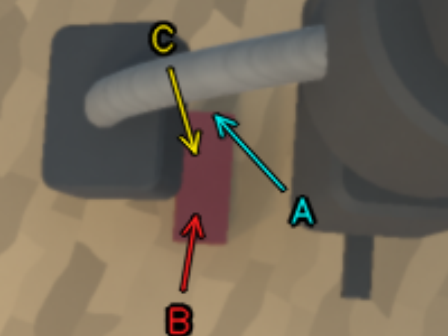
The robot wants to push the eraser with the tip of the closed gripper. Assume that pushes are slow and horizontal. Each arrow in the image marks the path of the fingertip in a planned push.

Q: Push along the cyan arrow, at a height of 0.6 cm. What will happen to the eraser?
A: It slides, and turns counterclockwise by about 20° (seen from above).
